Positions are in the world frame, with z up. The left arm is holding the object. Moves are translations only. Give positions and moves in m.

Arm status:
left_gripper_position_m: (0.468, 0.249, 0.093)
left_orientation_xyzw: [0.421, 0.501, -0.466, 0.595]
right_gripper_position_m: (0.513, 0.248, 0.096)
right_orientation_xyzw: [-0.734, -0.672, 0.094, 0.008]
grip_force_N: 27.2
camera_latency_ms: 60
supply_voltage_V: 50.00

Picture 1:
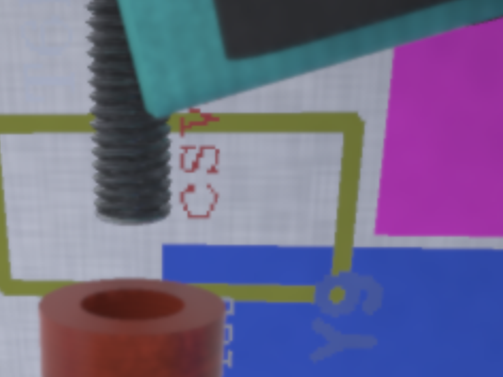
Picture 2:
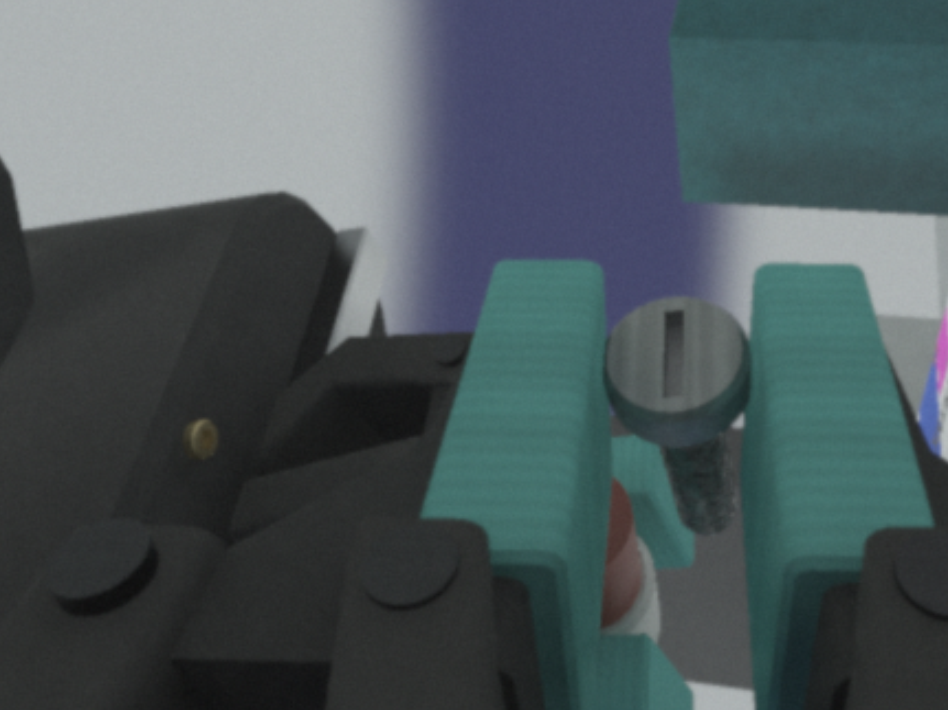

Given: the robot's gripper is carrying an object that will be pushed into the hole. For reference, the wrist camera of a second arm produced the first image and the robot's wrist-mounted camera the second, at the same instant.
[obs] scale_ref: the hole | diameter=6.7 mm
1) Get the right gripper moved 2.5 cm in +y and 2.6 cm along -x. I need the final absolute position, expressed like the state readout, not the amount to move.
(0.487, 0.273, 0.096)
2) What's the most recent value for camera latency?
60 ms
